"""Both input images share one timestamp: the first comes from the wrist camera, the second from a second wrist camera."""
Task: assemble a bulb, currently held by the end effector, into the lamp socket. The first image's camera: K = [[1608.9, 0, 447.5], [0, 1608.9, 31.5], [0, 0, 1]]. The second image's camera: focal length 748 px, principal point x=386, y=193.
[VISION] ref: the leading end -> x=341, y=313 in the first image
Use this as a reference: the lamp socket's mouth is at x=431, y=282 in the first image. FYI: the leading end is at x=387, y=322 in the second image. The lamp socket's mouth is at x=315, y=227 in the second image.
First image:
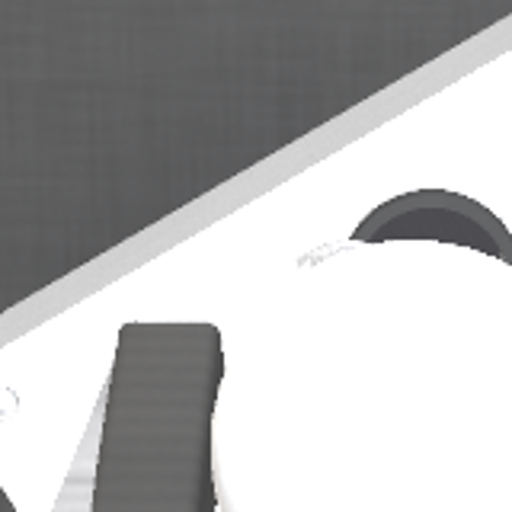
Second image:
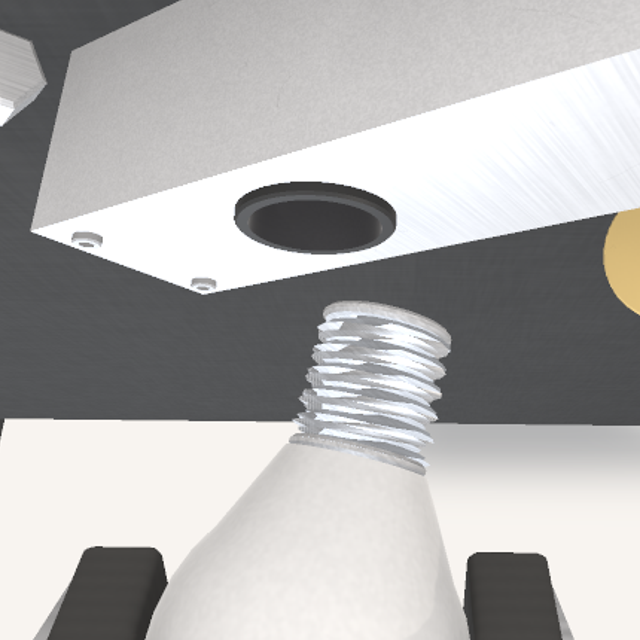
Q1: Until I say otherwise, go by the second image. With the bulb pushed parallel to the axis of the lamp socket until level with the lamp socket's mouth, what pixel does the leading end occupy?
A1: x=389, y=228
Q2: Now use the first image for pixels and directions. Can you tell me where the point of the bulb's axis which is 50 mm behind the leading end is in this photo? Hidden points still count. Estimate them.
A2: x=444, y=499
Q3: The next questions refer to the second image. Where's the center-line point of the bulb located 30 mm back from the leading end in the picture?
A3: x=327, y=585
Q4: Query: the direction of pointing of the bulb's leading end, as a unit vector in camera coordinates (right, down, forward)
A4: [0.22, -0.88, 0.41]
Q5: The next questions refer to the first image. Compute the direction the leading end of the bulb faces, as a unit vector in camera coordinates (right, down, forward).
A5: [-0.22, -0.12, 0.97]
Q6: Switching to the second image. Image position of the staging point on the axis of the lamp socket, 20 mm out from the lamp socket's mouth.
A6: x=306, y=379
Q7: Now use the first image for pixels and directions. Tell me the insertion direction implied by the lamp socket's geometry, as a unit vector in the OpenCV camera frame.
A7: [-0.02, -0.12, 0.99]
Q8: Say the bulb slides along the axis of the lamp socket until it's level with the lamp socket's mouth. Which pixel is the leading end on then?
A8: x=347, y=282
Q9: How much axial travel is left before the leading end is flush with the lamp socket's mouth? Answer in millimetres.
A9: 12.8 mm
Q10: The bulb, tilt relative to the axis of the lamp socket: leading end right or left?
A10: Left
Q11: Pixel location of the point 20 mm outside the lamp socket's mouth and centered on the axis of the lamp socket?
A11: x=432, y=334
